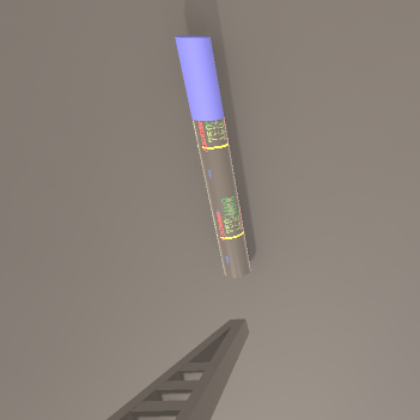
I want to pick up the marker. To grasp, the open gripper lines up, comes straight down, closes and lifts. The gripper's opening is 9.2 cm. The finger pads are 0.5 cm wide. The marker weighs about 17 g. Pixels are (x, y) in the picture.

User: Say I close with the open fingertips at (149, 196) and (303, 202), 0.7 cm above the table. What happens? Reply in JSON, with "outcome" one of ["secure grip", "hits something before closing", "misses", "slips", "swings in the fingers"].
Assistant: {"outcome": "secure grip"}
